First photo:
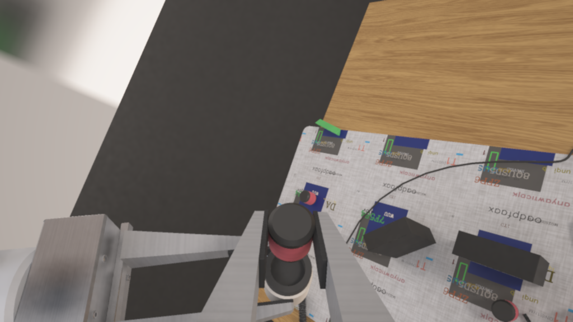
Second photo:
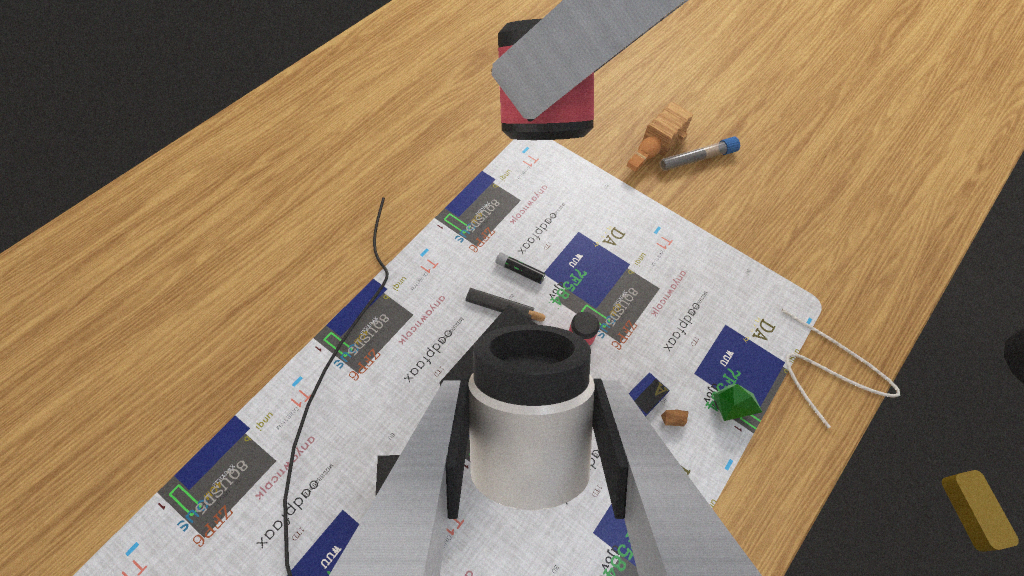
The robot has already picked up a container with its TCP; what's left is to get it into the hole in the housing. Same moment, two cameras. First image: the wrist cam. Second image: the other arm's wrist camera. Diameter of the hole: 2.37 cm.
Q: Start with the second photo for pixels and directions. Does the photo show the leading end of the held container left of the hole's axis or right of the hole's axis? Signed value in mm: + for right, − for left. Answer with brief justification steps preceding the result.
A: Leading end at [547, 136], hole at [531, 346]
Gap along the axis ≈ 56.6 mm
Pushed straight in, it lands at [543, 347]
Its miss has a component of 11.2 px right
Scale that way ≈ 3.62 px/mm
Offset = 11.2 / 3.62 = 3.1 mm
Answer: +3.1
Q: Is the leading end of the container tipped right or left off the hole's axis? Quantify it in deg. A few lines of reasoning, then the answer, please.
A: Leading end at [547, 136]
10 mm back along its center line: [546, 94]
If it were straight, that would be at [548, 94]
The difference has a component of 1.5 px left
At about 4.18 px/mm, that's 1.5 / 4.18 = 0.4 mm
Its back end leans asin(0.4 / 10) = 2° that way, so its leading end points right
Answer: 2° right
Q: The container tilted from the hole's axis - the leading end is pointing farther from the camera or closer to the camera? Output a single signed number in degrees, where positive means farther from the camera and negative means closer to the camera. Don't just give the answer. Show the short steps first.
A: If it were straight, the container would be seen about 85° from end-on
It's seen about 86° from end-on
Its back end leans 86 - 85 = 1° farther from the camera, so its leading end points closer to the camera
Answer: -1
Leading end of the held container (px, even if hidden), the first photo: [289, 243]
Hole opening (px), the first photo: [287, 267]
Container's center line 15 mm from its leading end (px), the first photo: [290, 231]
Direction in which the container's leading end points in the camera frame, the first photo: [-0.03, 0.58, 0.81]
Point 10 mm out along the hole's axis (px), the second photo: [532, 312]
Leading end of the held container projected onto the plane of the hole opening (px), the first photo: [287, 272]
